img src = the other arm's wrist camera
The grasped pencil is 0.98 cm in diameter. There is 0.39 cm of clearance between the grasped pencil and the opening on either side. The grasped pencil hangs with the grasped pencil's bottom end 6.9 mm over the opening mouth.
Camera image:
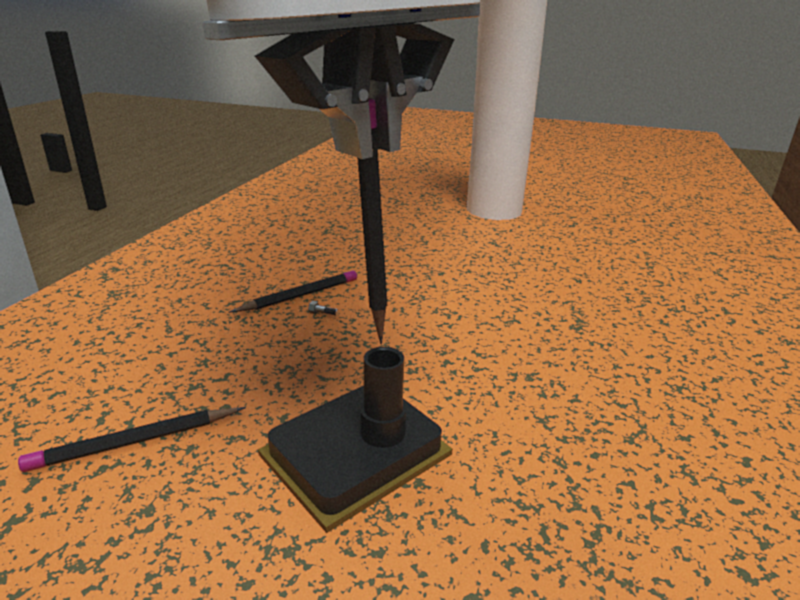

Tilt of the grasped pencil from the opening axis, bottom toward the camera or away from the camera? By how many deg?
0°
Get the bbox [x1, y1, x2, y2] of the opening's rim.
[367, 348, 400, 366]
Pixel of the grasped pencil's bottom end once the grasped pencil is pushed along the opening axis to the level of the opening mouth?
(381, 354)
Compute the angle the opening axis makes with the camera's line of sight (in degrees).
56°
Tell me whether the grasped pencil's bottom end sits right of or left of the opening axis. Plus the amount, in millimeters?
left, 1.6 mm
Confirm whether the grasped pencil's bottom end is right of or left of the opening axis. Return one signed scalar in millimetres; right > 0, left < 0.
-1.6
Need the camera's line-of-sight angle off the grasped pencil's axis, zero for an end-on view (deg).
57°
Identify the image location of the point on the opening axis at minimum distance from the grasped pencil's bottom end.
(384, 346)
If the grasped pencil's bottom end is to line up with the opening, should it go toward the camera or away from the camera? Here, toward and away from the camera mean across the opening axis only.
toward
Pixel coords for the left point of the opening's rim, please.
(367, 357)
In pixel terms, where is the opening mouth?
(384, 357)
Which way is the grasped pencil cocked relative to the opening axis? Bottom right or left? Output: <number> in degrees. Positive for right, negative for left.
4
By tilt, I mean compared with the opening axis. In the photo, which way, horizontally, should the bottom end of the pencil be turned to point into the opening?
Left
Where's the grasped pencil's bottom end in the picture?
(381, 344)
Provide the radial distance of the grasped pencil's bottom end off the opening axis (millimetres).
3.0 mm
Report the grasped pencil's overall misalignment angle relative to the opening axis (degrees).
4°
